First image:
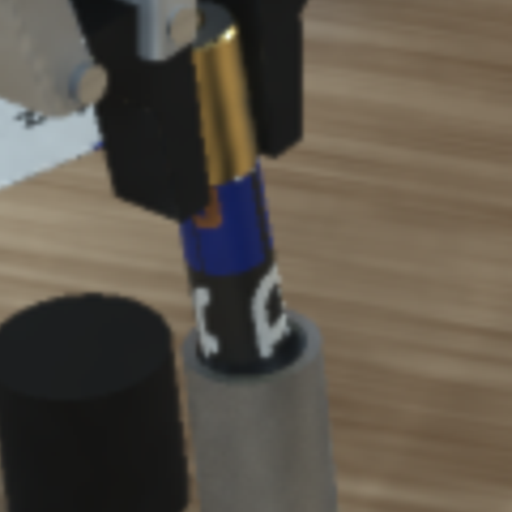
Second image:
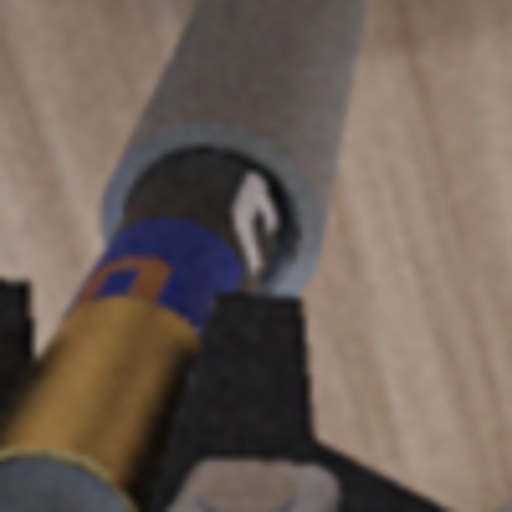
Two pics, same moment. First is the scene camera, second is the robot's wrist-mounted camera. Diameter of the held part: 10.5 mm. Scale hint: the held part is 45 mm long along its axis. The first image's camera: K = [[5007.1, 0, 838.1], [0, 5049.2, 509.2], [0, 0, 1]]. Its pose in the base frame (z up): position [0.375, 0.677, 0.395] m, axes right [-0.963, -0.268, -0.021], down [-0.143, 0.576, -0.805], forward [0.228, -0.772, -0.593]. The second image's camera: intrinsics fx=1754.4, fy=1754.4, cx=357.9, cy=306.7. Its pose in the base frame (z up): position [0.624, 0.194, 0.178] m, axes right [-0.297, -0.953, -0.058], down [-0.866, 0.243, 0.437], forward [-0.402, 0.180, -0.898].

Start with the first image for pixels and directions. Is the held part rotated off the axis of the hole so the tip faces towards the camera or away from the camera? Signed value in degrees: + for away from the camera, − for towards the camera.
1
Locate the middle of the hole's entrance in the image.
[251, 344]
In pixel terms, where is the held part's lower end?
[243, 339]
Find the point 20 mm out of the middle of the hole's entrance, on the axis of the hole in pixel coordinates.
[236, 201]
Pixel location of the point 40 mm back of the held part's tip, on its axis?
[195, 54]
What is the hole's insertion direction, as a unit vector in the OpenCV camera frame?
[0.02, 0.80, 0.59]
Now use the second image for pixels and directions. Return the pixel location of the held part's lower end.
[208, 218]
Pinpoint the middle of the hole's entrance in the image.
[211, 228]
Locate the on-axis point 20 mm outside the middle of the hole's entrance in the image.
[169, 354]
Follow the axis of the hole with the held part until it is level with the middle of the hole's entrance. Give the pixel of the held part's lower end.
[208, 216]
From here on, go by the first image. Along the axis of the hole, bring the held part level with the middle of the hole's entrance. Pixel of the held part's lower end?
[244, 342]
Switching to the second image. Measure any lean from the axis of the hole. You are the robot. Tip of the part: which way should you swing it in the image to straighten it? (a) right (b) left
b
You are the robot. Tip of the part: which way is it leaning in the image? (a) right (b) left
a
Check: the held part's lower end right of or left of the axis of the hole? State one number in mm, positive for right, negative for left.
-0.5
